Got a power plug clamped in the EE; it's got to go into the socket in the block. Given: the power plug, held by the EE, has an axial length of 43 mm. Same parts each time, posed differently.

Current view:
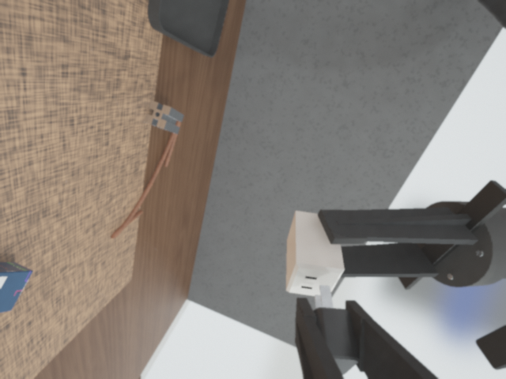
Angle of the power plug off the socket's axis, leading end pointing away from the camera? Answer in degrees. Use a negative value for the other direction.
-2
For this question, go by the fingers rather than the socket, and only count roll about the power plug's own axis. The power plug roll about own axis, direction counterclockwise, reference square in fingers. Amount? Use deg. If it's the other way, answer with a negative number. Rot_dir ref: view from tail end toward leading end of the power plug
-4
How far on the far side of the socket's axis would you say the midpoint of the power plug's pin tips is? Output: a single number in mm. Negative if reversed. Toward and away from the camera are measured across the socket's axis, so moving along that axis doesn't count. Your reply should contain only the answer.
-2.8
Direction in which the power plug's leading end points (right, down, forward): [0.04, -0.69, 0.73]

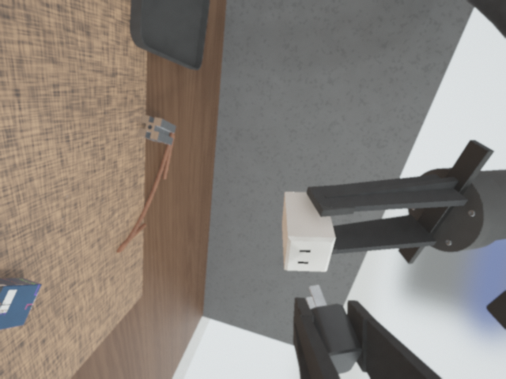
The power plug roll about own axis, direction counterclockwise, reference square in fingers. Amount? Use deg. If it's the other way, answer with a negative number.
0
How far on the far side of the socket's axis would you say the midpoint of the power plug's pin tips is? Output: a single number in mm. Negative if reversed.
+8.2
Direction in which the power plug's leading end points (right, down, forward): [-0.16, -0.62, 0.77]

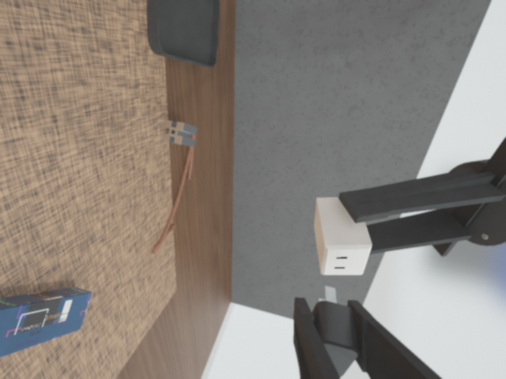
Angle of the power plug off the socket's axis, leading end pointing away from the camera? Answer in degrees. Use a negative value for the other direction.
+13
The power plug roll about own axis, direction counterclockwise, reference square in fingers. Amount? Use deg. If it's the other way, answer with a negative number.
-9
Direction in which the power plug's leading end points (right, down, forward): [0.17, -0.51, 0.84]

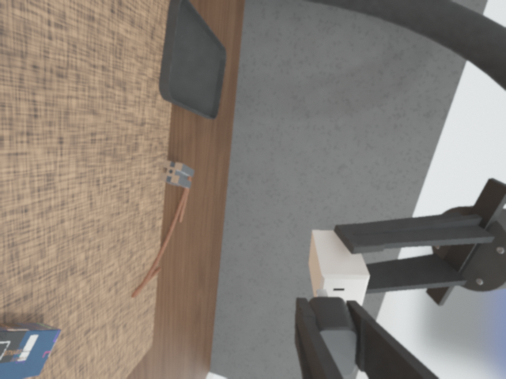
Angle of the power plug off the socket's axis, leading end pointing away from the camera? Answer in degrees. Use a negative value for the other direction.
+13
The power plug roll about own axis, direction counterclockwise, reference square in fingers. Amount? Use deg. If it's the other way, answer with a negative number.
+5
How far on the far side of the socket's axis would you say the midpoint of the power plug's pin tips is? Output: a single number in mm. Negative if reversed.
-6.3
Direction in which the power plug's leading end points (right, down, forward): [0.05, -0.29, 0.96]

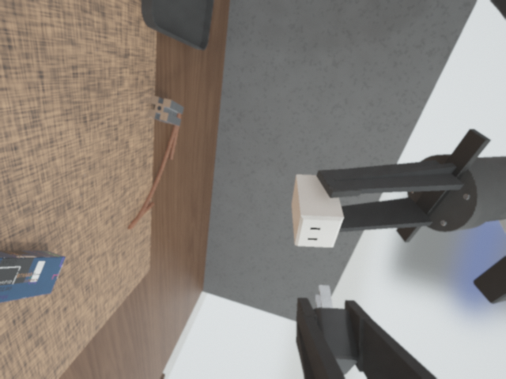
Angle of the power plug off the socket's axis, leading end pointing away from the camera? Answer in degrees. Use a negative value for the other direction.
0
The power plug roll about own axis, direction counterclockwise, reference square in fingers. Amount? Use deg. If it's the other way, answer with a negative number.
0
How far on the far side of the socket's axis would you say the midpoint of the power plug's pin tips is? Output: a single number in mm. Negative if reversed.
0.0
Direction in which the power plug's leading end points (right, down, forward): [0.04, -0.69, 0.73]

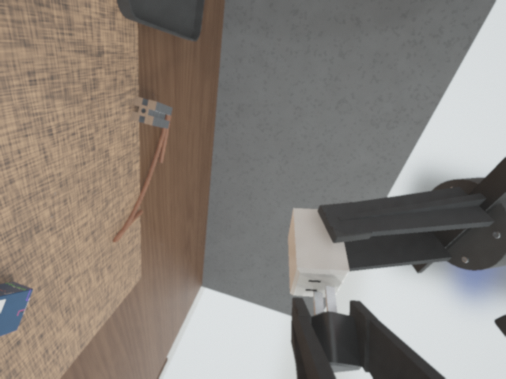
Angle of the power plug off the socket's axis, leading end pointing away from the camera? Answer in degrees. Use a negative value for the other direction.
-5
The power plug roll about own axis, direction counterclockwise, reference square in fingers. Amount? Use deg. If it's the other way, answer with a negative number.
-23
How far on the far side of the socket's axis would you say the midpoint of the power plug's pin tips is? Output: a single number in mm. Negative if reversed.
+3.8
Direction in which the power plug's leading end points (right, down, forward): [0.07, -0.78, 0.62]

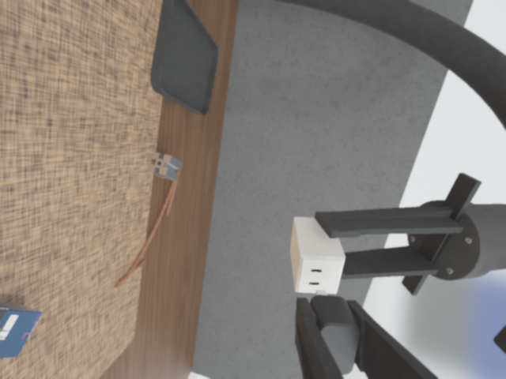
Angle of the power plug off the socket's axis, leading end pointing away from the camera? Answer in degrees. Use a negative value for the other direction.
+15
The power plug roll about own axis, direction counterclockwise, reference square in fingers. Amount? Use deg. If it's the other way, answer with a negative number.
-3
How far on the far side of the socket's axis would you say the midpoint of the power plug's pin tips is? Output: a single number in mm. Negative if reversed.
+1.9
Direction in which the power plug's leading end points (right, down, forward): [0.02, -0.24, 0.97]

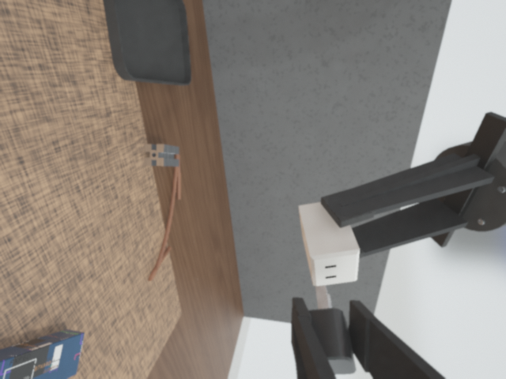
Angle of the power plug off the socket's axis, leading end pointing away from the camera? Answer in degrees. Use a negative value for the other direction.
-2
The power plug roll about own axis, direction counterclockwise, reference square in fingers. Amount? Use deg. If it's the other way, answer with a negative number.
+22
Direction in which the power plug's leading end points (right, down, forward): [0.04, -0.70, 0.71]
